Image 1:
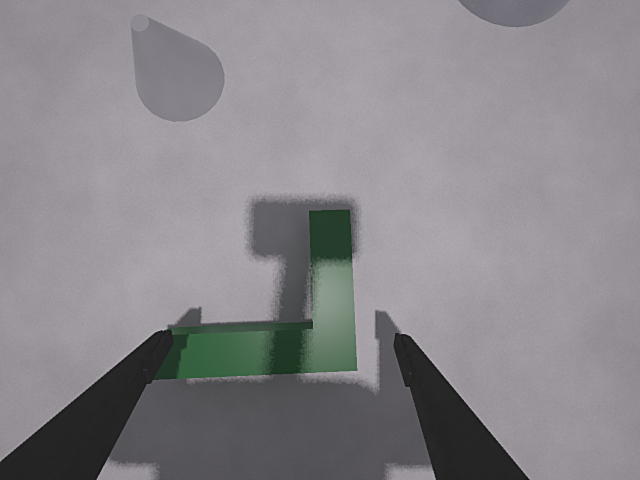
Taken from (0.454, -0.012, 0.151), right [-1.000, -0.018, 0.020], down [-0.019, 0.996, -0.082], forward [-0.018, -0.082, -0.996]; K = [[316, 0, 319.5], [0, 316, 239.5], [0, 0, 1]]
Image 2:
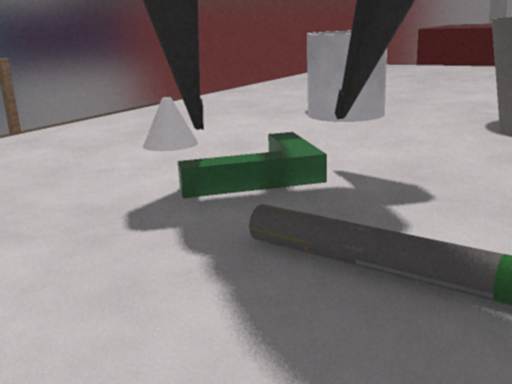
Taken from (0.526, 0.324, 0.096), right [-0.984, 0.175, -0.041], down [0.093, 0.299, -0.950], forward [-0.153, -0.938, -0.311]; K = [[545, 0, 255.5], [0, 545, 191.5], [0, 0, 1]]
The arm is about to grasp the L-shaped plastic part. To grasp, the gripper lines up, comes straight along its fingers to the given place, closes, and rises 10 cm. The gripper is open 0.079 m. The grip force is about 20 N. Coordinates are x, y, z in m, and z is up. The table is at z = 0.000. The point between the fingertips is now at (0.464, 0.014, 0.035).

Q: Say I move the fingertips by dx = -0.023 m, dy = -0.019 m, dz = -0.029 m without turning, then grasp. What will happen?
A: It's held firmly, and lifts cleanly.
